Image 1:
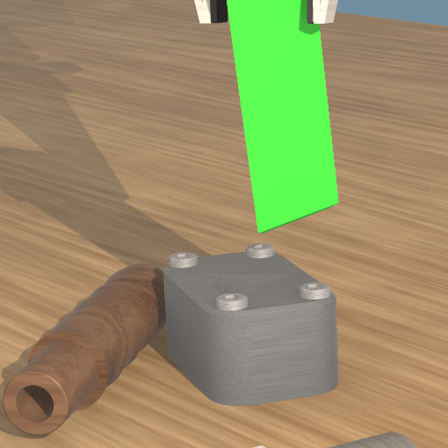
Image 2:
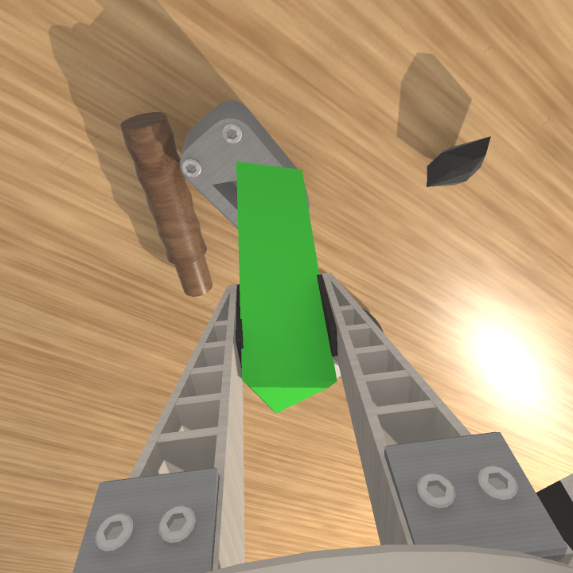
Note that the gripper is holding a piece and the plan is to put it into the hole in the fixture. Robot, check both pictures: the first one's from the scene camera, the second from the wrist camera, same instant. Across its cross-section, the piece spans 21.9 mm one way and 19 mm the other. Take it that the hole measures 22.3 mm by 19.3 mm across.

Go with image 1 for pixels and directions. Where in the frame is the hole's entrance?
(237, 281)
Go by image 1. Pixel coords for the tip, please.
(285, 212)
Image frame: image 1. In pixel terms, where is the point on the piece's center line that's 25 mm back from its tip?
(273, 115)
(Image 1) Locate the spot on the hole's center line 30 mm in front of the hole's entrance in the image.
(232, 154)
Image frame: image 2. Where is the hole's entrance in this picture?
(245, 195)
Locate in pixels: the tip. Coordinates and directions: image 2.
(266, 178)
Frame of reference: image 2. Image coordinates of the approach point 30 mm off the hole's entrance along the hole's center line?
(246, 237)
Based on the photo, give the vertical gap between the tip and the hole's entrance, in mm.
13.7
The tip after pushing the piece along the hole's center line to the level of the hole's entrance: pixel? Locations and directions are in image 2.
(264, 162)
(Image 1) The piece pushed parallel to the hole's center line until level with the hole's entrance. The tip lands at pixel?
(287, 268)
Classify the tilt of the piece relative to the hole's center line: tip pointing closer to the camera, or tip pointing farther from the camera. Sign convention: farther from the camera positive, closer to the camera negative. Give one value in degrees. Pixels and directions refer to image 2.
-14
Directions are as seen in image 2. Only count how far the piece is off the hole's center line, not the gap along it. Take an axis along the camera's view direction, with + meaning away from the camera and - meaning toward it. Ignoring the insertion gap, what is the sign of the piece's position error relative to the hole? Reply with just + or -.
-
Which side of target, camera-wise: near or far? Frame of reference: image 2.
Near.
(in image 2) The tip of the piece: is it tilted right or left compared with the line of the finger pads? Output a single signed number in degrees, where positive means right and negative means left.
+1
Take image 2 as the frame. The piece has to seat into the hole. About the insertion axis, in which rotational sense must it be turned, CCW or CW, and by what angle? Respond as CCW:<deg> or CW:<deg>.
CCW:19
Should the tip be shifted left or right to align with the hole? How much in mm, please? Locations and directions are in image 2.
8.0 mm left
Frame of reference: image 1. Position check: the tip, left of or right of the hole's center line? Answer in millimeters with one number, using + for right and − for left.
+11.7
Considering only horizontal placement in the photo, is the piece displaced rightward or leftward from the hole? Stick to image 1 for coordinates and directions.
It's displaced rightward.
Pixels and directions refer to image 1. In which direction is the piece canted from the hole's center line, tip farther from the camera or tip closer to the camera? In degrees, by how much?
13° farther
